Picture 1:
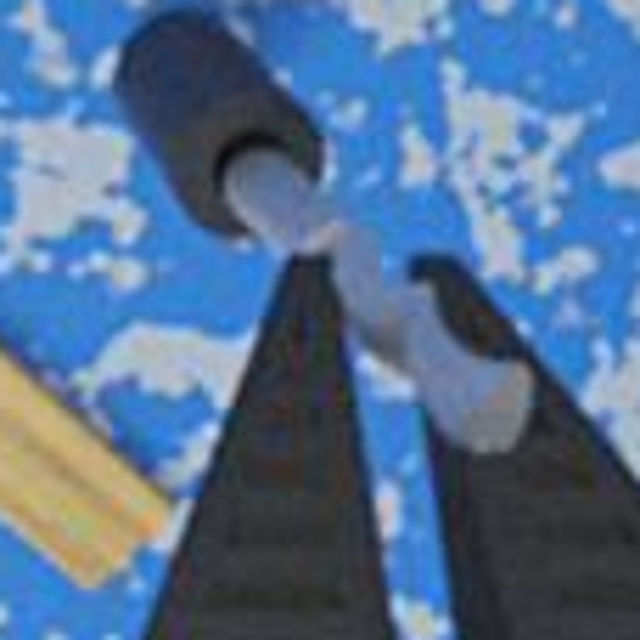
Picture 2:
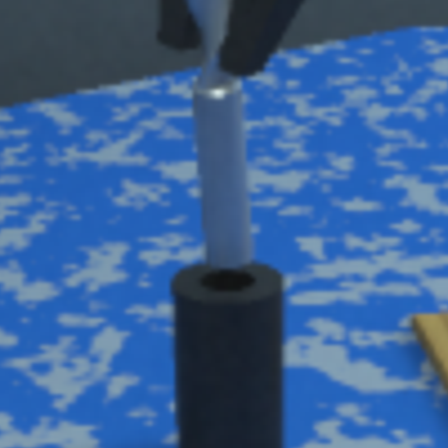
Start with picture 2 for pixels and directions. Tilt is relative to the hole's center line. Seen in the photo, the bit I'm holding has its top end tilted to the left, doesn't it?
Yes
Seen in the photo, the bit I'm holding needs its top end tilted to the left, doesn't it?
No
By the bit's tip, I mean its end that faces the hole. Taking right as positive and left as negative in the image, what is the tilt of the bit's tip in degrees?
3°
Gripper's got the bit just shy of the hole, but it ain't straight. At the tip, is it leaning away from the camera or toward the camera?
Away
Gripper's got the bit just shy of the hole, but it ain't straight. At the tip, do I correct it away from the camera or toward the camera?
Toward
